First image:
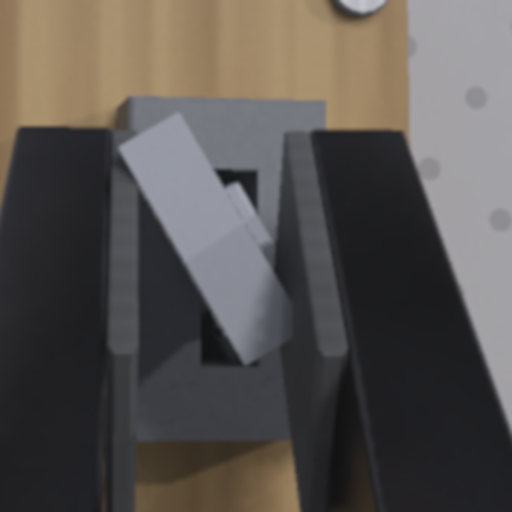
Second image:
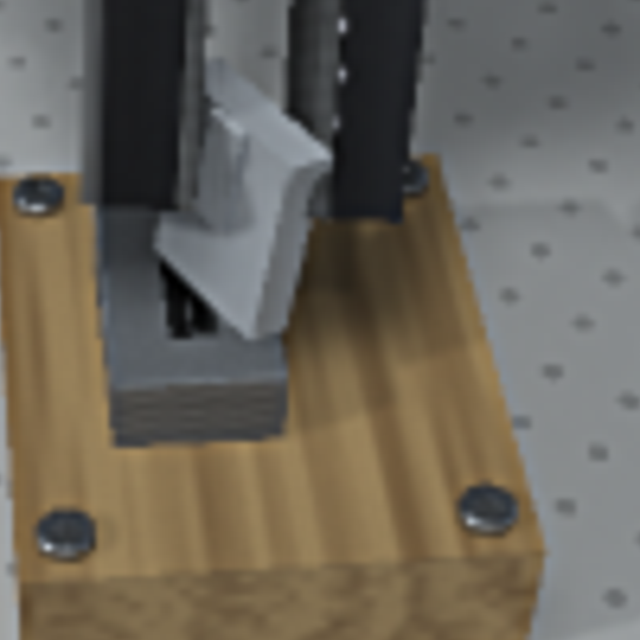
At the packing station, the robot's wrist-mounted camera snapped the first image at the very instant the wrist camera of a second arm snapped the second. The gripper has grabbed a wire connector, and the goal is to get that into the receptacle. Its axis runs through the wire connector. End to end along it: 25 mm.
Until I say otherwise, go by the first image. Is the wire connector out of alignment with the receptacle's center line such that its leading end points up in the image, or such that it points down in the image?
up

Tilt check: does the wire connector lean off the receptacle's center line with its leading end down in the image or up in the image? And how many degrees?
3° up

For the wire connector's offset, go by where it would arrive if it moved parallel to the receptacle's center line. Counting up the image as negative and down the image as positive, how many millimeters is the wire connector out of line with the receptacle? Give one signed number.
-3.0 mm

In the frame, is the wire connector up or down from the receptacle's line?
It's up from the line in the frame.

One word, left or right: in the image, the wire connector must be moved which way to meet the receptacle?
right

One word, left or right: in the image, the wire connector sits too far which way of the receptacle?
left

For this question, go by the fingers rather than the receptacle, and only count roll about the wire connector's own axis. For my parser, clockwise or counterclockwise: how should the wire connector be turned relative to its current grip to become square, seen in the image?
clockwise

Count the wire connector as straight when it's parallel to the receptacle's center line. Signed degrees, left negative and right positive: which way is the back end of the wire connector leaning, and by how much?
-8°

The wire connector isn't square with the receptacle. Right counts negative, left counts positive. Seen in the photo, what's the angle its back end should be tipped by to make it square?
-8°

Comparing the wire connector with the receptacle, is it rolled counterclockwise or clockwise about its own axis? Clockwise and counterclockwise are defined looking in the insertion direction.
counterclockwise

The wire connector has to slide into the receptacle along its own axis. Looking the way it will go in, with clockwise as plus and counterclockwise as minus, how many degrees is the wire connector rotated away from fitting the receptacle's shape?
-31°
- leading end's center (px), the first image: (196, 235)
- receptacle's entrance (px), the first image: (229, 266)
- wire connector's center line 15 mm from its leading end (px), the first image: (205, 236)
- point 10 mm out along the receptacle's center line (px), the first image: (252, 265)
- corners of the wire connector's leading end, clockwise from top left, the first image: (125, 165), (171, 139), (268, 305), (222, 332)
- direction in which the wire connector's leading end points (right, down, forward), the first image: [0.01, 0.08, 1.00]
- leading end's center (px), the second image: (218, 290)
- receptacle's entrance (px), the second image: (186, 280)
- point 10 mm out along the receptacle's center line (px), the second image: (188, 213)
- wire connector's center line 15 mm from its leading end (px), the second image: (240, 184)
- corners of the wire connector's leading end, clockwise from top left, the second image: (154, 251), (188, 239), (284, 331), (249, 344)
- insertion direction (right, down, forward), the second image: [-0.01, 0.69, 0.72]
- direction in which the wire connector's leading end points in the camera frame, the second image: [-0.13, 0.73, 0.67]
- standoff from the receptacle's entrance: 0.9 mm
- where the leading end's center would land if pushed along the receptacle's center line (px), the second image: (218, 296)
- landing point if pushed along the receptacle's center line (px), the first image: (195, 235)
